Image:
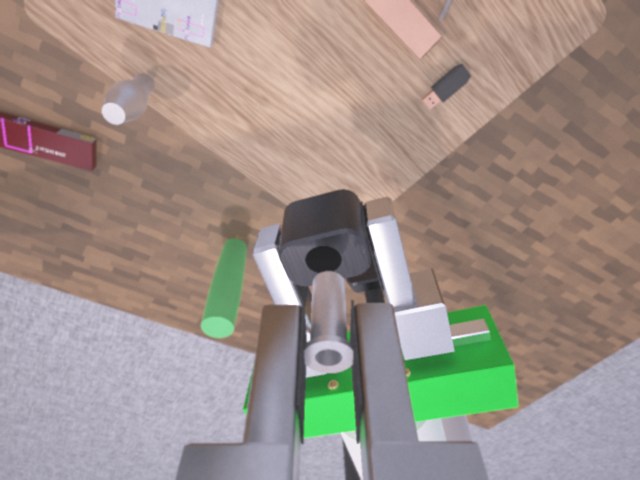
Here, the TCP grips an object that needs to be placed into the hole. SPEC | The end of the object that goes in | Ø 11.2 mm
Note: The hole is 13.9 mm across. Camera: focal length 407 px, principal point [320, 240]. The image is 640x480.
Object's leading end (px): [328, 283]
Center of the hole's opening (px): [323, 260]
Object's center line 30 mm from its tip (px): [328, 355]
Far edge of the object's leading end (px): [328, 294]
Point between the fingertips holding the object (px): [328, 322]
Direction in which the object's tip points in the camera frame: [0.02, -0.61, 0.79]
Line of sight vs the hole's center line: 41°
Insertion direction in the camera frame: [0.01, -0.61, 0.79]
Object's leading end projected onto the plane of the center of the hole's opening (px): [328, 258]
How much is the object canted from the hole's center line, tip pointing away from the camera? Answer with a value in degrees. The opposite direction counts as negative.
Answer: 0
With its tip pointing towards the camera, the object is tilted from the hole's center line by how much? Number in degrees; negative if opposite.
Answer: 0
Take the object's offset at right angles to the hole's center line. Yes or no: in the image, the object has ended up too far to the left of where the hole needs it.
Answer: No
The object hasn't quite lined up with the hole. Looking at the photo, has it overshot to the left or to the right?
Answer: It has overshot to the right.
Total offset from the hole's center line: 2.0 mm
